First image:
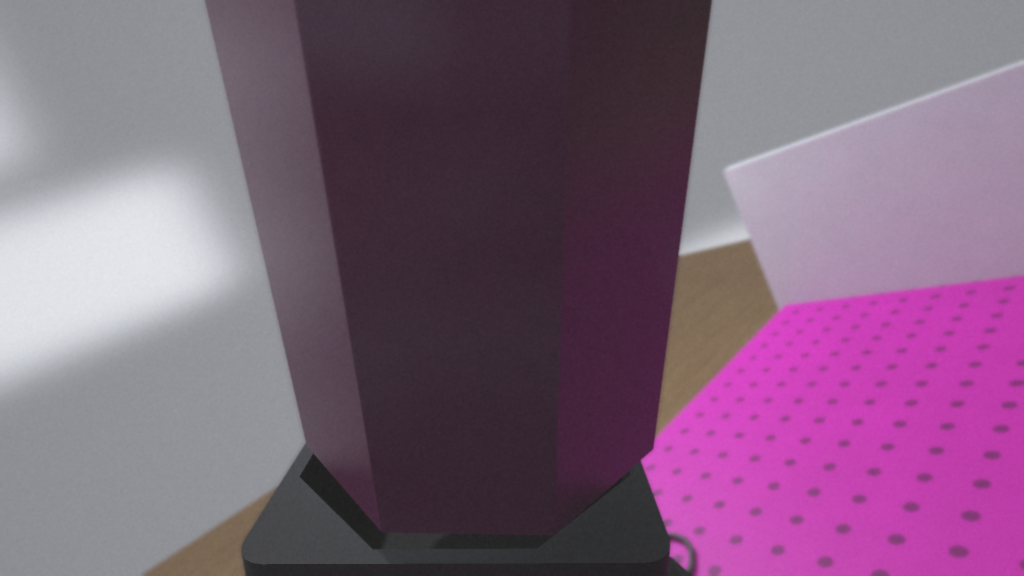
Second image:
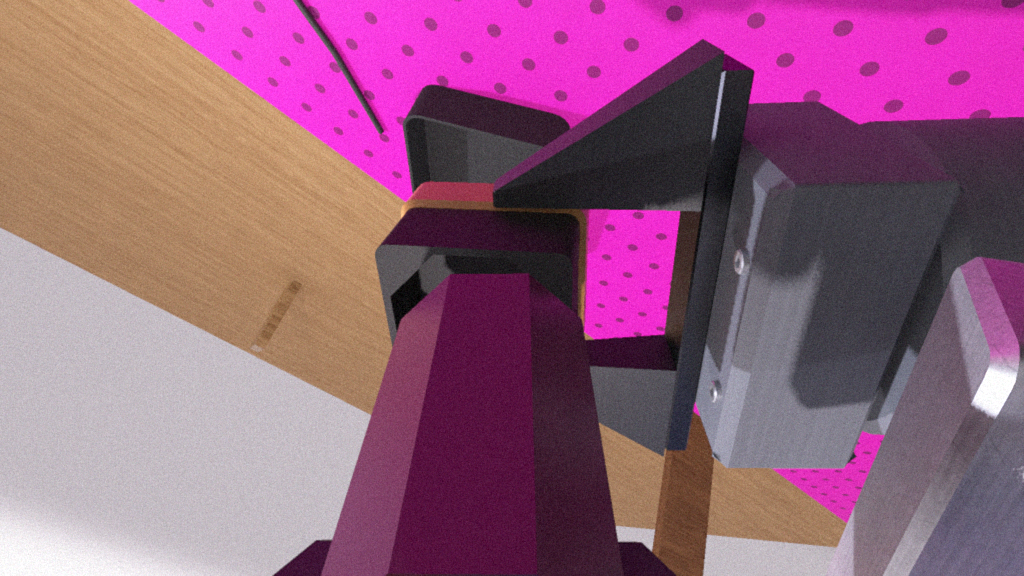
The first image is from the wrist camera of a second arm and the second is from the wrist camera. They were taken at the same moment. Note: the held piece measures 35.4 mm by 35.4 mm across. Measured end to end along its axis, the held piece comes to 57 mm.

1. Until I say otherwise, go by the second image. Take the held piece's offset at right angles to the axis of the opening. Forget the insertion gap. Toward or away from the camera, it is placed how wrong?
Too much toward the camera

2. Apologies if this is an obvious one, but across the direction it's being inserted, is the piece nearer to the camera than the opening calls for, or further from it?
nearer

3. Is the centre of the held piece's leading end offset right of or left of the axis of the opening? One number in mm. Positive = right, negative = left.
4.2

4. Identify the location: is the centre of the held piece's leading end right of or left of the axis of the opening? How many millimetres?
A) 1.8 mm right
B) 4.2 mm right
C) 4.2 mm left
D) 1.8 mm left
B

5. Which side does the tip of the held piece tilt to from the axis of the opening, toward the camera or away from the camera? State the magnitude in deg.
2.9° away

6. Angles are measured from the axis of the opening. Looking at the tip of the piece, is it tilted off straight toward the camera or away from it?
Away

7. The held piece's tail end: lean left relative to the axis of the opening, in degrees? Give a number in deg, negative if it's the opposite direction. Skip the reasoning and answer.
-8.9
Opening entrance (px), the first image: (469, 437)
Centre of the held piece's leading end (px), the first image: (483, 401)
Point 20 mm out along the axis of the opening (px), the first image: (464, 286)
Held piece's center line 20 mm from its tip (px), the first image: (476, 236)
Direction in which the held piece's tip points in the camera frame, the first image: [0.01, 0.90, 0.44]
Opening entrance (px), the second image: (477, 331)
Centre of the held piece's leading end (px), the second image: (492, 348)
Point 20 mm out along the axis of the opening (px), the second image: (452, 395)
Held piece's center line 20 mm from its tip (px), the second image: (487, 422)
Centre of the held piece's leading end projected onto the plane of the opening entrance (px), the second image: (500, 325)
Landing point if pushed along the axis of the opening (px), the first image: (485, 462)
